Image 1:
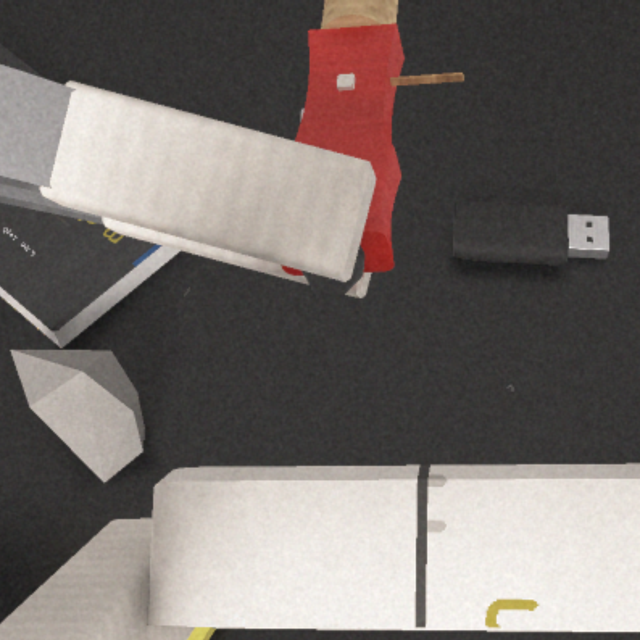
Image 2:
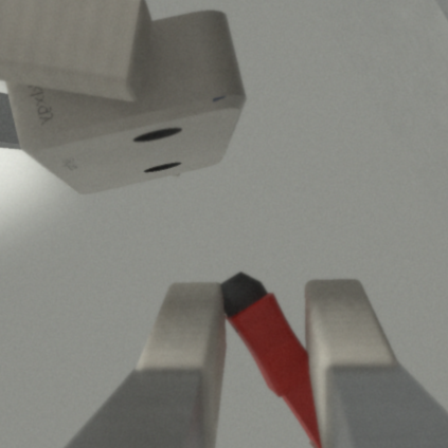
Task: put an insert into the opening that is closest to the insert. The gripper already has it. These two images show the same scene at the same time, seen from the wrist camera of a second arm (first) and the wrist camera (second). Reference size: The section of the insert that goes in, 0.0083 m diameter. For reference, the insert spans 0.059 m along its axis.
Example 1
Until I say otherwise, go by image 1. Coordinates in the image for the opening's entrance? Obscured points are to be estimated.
(300, 492)
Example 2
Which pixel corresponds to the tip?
(329, 289)
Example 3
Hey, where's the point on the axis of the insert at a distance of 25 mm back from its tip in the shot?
(346, 141)
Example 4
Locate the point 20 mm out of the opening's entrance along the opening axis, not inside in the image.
(305, 330)
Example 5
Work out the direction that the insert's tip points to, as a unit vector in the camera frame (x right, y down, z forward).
[-0.04, 0.89, -0.45]
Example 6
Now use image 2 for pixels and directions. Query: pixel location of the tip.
(230, 277)
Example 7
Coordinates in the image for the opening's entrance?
(157, 135)
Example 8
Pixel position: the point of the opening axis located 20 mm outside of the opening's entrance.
(184, 246)
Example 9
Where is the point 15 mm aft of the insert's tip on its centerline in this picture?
(275, 350)
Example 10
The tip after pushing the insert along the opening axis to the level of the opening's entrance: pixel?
(195, 128)
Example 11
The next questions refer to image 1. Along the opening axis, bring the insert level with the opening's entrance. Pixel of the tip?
(323, 499)
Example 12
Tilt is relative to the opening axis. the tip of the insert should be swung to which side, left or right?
right
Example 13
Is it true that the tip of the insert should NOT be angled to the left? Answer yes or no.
yes
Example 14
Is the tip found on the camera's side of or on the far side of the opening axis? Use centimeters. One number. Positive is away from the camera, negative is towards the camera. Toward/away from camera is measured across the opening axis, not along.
0.62
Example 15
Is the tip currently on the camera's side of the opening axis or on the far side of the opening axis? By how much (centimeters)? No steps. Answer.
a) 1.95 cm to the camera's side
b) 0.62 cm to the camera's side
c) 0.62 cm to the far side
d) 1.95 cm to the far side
c
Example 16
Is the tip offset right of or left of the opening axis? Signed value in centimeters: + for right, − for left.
0.29
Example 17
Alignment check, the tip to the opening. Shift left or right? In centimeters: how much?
0.29 cm left
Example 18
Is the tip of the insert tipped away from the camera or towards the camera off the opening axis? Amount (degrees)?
17.8 degrees towards
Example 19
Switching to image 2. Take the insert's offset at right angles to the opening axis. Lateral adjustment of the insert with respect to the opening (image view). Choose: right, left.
Left
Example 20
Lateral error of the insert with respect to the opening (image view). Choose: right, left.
Right
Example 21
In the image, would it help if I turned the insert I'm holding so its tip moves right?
Yes
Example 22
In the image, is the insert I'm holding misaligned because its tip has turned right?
No
